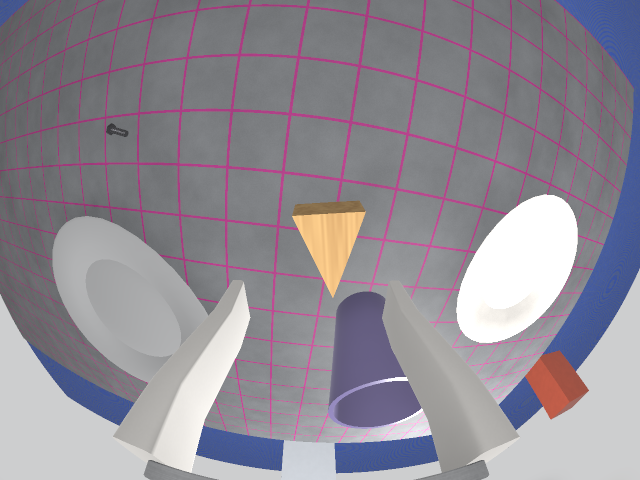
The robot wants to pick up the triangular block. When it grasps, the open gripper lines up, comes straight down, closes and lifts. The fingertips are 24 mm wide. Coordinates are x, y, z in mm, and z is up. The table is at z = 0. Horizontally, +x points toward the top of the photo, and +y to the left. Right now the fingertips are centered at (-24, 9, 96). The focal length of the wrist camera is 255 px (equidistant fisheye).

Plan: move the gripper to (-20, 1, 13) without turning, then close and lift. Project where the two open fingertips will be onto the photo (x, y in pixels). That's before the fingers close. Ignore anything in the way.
(284, 228) and (371, 229)

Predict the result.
It's held firmly, and lifts cleanly.

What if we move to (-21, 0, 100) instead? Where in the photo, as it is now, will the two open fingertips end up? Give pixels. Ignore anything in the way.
(264, 300) and (407, 299)

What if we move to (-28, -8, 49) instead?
(292, 260) and (393, 260)

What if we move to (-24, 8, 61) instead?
(263, 265) and (375, 265)

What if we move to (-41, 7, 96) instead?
(257, 327) and (385, 326)

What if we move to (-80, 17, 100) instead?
(250, 375) and (359, 377)

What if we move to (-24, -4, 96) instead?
(273, 301) and (410, 299)

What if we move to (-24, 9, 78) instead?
(254, 280) and (377, 281)

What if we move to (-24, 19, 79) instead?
(237, 281) and (361, 282)
